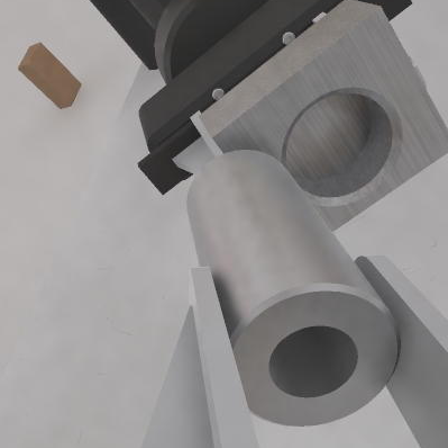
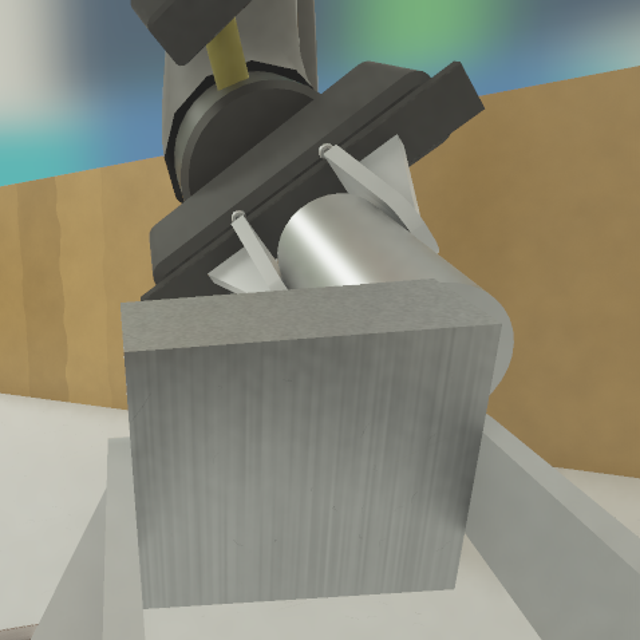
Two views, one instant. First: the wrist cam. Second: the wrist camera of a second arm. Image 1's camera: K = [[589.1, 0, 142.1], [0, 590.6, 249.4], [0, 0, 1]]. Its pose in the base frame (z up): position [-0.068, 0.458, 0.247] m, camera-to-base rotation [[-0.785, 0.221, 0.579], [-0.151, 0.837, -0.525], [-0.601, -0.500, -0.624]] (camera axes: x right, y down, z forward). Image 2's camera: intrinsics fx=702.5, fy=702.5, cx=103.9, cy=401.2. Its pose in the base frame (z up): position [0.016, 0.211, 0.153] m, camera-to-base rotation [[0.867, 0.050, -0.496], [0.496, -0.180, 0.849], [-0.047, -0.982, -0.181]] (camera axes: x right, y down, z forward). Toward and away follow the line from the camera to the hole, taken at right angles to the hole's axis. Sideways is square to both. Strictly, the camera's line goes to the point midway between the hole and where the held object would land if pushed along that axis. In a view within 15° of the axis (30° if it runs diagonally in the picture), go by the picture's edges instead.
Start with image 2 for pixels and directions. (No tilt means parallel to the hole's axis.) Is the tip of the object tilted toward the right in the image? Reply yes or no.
no
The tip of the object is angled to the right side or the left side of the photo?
It is angled to the left side.
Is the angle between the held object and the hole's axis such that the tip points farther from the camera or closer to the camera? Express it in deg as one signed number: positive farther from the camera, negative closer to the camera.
1.0
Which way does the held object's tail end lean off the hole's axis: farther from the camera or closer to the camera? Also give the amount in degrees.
closer, 1.0 deg
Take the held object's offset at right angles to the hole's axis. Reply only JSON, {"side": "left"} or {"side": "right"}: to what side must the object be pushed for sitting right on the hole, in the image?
{"side": "left"}
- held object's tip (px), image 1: (240, 202)
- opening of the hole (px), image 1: (341, 149)
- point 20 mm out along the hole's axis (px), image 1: (371, 174)
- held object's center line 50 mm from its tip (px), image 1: (283, 295)
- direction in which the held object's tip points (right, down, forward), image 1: [-0.02, -0.45, 0.89]
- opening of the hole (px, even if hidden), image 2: (272, 428)
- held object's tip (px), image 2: (429, 359)
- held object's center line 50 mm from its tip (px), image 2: (354, 273)
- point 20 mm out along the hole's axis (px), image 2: (251, 384)
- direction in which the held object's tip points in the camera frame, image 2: [-0.03, 0.48, -0.88]
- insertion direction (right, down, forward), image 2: [0.00, 0.44, -0.90]
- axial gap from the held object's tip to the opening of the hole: 6.6 mm
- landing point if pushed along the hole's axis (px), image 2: (444, 373)
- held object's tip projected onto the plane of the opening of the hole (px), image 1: (235, 193)
